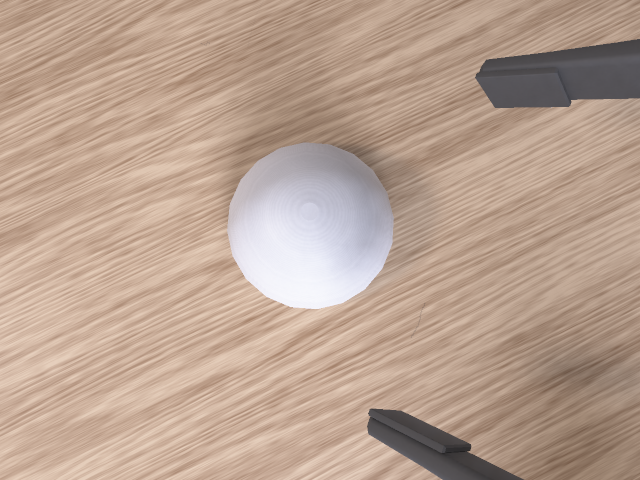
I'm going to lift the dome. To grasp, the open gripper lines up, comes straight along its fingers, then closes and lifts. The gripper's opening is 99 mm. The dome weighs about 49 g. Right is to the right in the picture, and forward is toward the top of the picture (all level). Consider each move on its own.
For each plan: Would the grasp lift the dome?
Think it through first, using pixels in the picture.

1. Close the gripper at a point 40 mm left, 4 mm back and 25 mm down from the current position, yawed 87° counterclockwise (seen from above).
Open fingertips: (173, 209) and (436, 318)
Their height above the table: 30 mm
Way in: clear.
The fingers overlap it by 16 mm from their tips.
They meet a corner or a slope.
That's too steep for friction to hold.
Answer: No

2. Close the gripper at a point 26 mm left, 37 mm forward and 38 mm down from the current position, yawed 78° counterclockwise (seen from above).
Open fingertips: (232, 97) and (453, 227)
Their height above the table: 17 mm
Way in: clear.
The fingers overlap it by 4 mm from their tips.
They meet a corner or a slope.
That's too steep for friction to hold.
Answer: No
